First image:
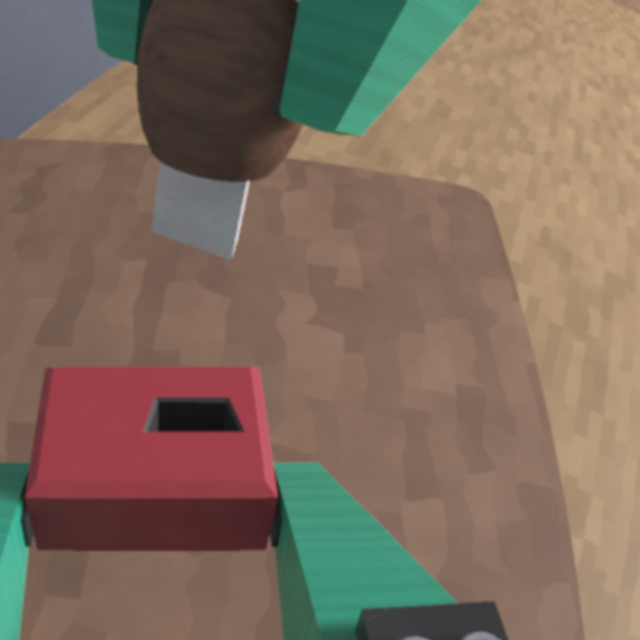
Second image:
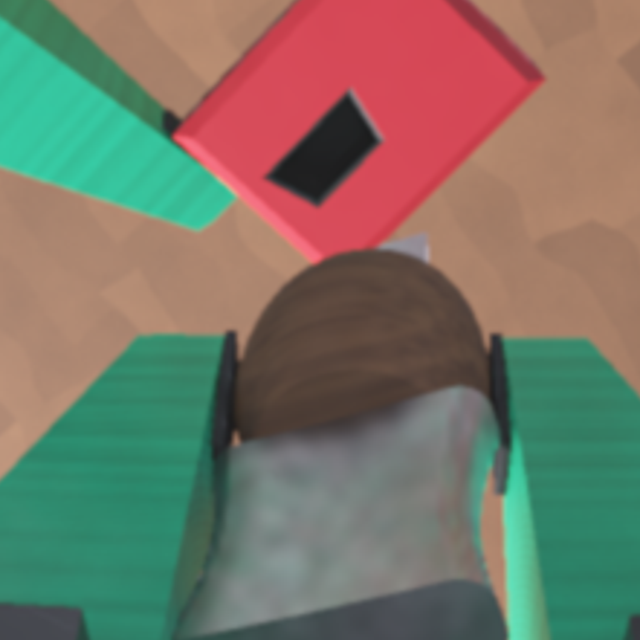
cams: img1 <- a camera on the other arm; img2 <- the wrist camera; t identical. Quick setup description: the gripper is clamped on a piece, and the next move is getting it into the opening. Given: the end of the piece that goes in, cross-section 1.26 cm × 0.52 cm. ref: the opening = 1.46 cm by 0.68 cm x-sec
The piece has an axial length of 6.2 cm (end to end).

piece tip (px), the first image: [198, 238]
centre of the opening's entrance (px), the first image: [193, 414]
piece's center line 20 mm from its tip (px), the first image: [219, 109]
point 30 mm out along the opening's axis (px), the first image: [200, 255]
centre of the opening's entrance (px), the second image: [328, 154]
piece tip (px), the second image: [377, 268]
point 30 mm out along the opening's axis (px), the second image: [320, 222]
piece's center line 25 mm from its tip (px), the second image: [363, 381]
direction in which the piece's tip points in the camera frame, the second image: [0.09, -0.41, 0.91]
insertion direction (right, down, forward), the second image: [0.03, -0.32, 0.95]
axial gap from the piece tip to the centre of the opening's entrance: 27.5 mm
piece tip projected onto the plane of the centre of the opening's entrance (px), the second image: [376, 199]
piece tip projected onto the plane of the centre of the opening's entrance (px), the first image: [192, 378]

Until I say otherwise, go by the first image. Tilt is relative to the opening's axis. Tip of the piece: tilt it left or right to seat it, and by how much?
Right by 6°

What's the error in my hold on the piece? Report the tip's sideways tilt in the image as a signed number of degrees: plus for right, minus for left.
-6°

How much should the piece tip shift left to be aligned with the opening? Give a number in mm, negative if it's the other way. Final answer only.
-0.4

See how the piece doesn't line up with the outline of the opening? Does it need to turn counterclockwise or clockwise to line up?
counterclockwise

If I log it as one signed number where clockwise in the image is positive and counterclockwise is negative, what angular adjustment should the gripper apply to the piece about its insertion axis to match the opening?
-27°

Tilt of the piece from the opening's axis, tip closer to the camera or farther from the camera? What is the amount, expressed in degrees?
2 degrees closer

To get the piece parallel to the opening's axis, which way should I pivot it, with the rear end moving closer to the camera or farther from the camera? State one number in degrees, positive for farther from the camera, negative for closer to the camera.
-2

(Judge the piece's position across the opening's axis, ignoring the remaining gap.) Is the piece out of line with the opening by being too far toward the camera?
No

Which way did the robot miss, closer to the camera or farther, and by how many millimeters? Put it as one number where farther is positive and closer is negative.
+8.3 mm
